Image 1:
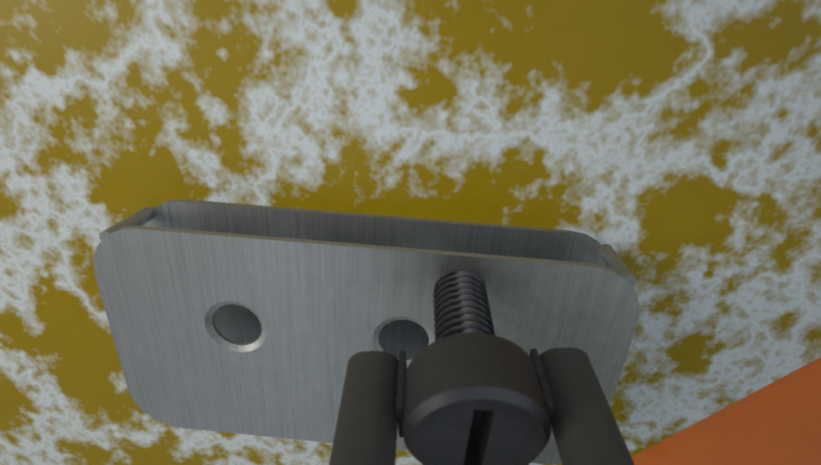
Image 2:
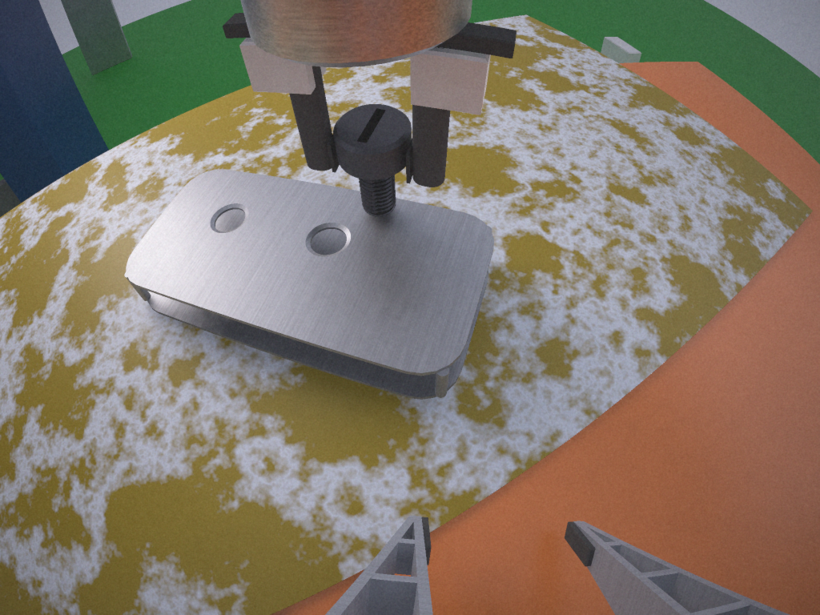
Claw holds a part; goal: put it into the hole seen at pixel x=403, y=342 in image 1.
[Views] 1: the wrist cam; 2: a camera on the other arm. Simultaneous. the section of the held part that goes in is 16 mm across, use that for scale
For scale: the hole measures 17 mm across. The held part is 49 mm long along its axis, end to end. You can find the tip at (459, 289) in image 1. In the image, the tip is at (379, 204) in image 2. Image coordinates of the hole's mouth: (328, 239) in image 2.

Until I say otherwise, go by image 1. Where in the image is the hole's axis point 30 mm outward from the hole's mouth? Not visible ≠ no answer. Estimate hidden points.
(393, 415)
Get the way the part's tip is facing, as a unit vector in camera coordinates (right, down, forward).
[0.01, -0.52, 0.86]
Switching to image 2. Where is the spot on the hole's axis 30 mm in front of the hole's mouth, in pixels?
(316, 189)
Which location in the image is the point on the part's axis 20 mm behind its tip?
(376, 175)
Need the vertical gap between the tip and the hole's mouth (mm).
3.2
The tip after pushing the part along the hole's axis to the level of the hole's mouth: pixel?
(379, 209)
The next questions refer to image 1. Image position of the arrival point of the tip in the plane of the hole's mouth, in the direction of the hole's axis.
(458, 283)
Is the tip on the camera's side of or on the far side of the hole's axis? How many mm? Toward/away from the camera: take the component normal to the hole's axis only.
24.0 mm to the camera's side
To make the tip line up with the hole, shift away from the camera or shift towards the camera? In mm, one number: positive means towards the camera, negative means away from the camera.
-24.0
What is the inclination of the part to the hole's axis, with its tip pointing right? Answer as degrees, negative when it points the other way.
-3
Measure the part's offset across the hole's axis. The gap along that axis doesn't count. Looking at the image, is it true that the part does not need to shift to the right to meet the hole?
Yes
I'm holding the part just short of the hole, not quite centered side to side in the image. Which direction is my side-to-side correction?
Leftward.
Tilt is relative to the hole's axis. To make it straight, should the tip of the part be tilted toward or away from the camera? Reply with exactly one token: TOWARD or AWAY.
AWAY
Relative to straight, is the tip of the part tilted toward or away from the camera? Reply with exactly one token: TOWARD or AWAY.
TOWARD
